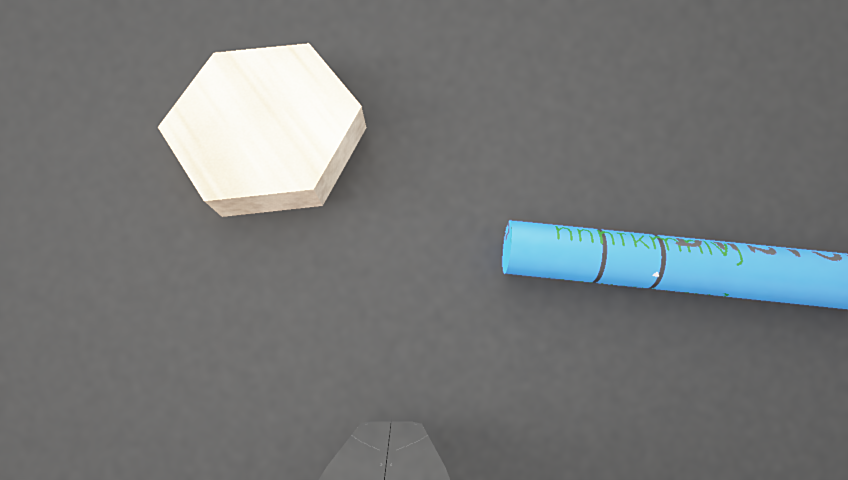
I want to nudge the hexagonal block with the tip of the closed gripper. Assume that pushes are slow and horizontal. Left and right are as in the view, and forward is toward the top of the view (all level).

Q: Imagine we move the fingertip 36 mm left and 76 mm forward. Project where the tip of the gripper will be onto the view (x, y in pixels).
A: (286, 177)

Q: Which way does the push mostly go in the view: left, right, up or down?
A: up

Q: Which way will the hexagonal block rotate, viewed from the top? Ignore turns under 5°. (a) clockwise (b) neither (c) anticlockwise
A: b

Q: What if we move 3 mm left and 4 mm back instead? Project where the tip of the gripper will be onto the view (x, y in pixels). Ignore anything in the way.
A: (379, 445)

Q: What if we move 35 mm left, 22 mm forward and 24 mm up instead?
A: (236, 333)

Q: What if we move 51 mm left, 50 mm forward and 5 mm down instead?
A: (238, 255)
